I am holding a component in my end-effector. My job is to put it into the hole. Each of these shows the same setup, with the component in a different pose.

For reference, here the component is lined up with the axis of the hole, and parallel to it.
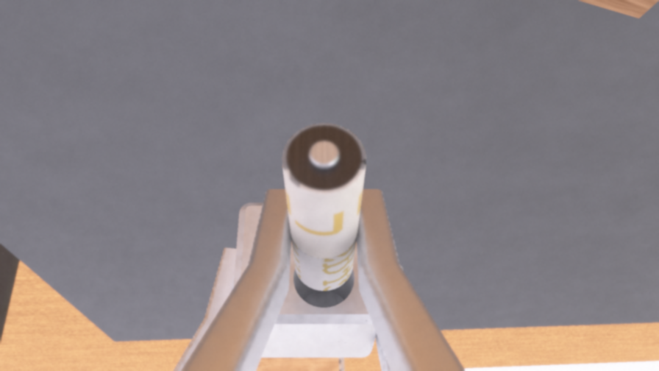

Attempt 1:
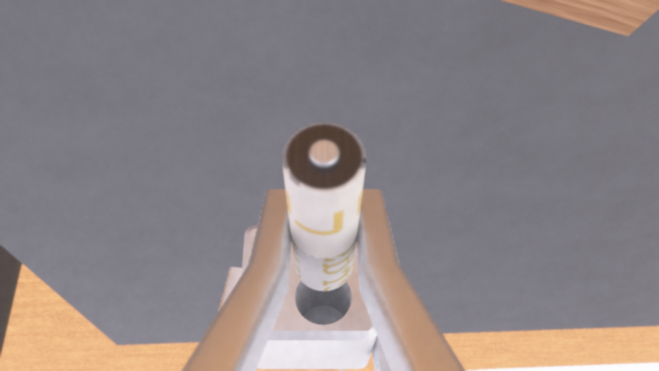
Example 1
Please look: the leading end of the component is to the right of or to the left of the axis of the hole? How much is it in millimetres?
right, 0.2 mm

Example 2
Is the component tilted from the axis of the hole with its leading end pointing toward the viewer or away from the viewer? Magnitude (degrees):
0°

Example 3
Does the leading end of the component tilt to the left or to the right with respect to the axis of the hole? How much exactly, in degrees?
0°
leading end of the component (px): (323, 263)
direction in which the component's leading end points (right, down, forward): [-0.01, 0.49, 0.87]

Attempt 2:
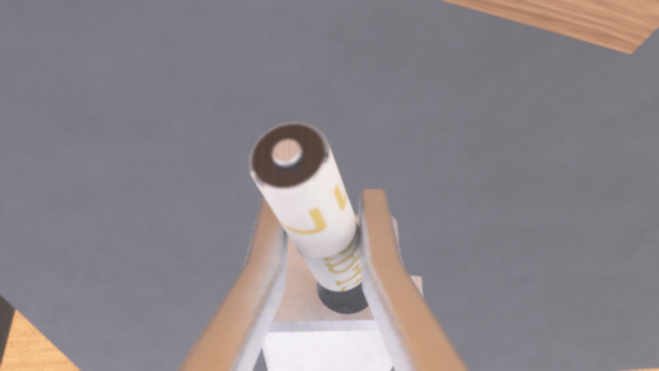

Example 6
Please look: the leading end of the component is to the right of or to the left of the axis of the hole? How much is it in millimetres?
left, 1.8 mm

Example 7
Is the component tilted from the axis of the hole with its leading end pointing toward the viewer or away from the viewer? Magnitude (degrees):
away, 5°

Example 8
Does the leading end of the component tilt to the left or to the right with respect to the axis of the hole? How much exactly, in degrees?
right, 11°
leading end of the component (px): (341, 263)
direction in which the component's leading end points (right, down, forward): [0.20, 0.49, 0.85]

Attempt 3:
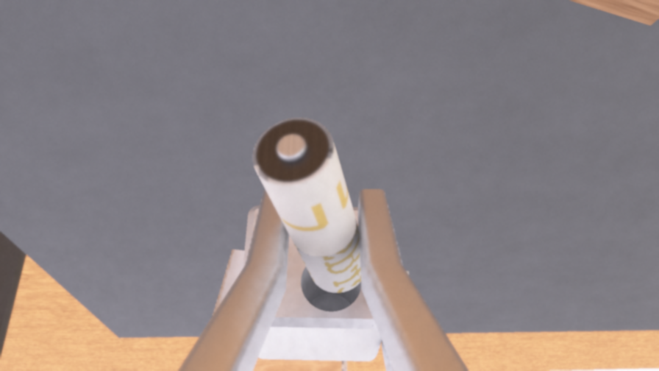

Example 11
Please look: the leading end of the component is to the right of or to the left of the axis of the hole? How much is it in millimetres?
right, 1.7 mm

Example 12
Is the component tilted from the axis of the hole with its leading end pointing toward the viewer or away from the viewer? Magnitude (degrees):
toward, 2°

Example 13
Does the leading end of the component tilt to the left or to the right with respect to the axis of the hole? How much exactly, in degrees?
right, 11°
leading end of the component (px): (338, 265)
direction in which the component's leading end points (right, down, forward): [0.17, 0.51, 0.84]

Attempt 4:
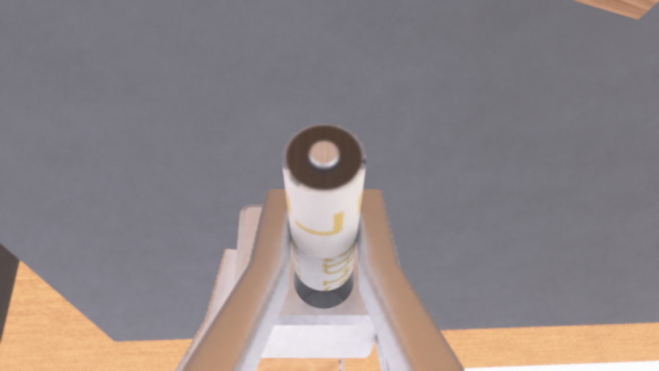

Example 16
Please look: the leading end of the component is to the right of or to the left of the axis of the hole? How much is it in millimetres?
0.0 mm

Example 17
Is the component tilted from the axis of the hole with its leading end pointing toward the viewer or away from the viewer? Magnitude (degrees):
0°

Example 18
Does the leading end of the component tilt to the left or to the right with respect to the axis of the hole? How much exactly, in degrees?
0°
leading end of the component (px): (323, 263)
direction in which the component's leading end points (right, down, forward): [-0.01, 0.48, 0.88]

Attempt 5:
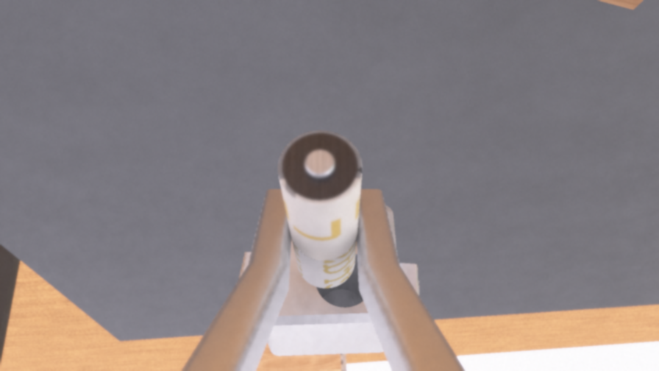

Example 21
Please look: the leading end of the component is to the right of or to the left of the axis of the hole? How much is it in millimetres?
left, 4.9 mm

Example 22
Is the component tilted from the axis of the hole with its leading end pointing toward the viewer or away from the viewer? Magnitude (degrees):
away, 2°

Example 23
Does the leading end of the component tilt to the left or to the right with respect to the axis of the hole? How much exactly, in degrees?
right, 1°
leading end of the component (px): (325, 260)
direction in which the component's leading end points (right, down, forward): [0.02, 0.44, 0.90]

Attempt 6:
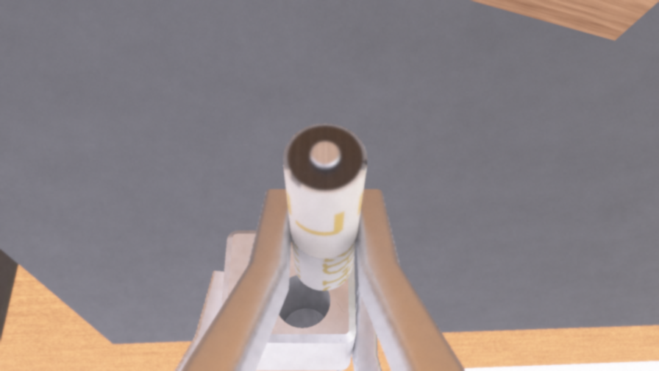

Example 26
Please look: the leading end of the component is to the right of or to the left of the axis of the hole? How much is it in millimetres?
right, 5.9 mm

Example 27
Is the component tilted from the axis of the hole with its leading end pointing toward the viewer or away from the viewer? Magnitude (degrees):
0°

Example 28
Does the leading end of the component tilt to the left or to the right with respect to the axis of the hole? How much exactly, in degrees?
0°
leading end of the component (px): (323, 262)
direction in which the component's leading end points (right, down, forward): [-0.01, 0.48, 0.88]
